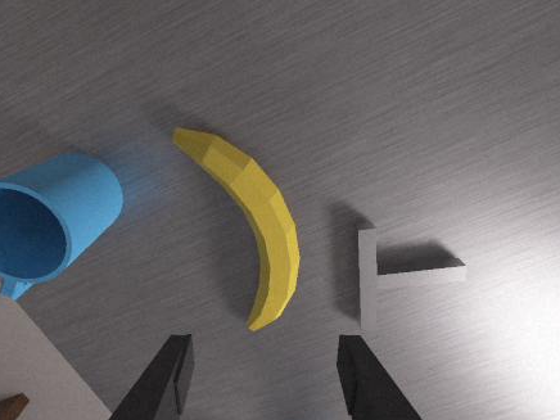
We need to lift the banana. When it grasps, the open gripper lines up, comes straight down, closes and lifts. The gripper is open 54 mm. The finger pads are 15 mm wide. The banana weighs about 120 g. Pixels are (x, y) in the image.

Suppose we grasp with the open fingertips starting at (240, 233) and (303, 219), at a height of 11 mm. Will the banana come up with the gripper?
Yes
